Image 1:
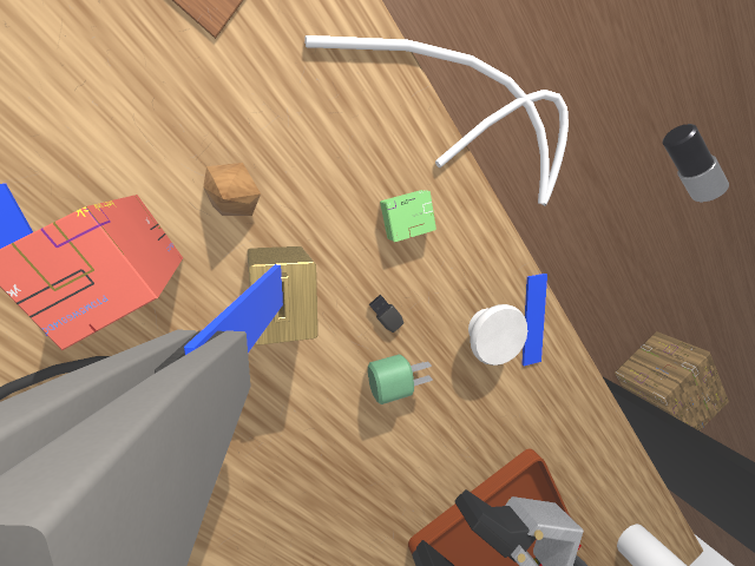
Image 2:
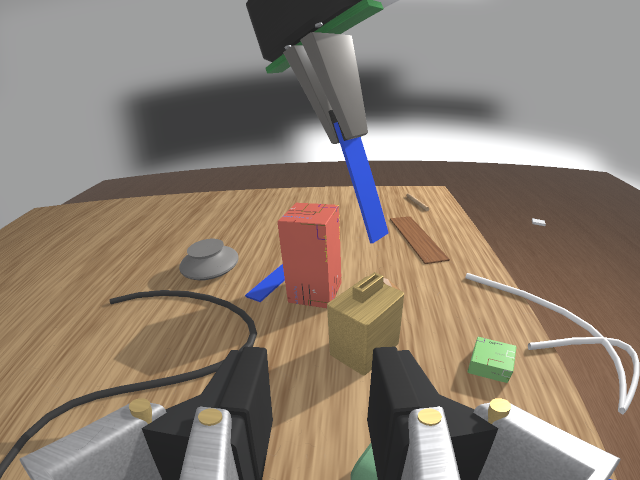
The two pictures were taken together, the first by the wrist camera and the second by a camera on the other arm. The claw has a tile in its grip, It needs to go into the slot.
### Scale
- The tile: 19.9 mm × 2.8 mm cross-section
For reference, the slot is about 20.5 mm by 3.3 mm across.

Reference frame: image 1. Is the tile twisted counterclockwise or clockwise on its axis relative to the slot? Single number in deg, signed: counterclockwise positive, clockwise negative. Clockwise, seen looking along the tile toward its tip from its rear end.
0
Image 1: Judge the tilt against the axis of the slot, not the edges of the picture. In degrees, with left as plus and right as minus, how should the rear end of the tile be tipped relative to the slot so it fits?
-19°
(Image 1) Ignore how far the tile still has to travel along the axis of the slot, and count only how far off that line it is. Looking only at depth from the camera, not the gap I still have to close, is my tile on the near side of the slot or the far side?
It's on the near side.
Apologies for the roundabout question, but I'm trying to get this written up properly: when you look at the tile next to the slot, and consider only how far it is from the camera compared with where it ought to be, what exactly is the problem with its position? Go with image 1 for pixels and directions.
It's too close to the camera
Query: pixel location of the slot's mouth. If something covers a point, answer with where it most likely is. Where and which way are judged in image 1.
[281, 300]
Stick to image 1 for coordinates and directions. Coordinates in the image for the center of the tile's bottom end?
[279, 284]
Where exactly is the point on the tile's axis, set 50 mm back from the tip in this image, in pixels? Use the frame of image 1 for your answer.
[243, 325]
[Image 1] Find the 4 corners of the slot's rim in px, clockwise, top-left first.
[277, 282], [283, 282], [285, 317], [279, 317]
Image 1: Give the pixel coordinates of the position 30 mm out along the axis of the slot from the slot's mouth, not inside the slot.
[287, 318]
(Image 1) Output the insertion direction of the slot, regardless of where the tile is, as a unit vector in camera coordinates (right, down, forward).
[-0.32, -0.26, 0.91]
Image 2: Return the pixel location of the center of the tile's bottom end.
[379, 238]
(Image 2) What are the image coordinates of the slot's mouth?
[368, 281]
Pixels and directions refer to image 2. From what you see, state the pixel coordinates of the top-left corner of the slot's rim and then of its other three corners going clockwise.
[358, 286], [375, 274], [378, 275], [361, 288]
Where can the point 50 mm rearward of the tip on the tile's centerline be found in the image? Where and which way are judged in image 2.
[360, 172]
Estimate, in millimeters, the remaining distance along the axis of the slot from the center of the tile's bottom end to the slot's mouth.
27 mm
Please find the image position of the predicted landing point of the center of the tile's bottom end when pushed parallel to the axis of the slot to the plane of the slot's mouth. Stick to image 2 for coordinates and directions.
[378, 270]
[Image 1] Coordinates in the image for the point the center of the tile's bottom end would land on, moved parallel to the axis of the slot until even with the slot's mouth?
[274, 271]
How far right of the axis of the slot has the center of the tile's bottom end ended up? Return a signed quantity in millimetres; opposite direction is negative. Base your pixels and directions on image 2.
+7
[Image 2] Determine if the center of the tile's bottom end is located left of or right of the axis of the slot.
right
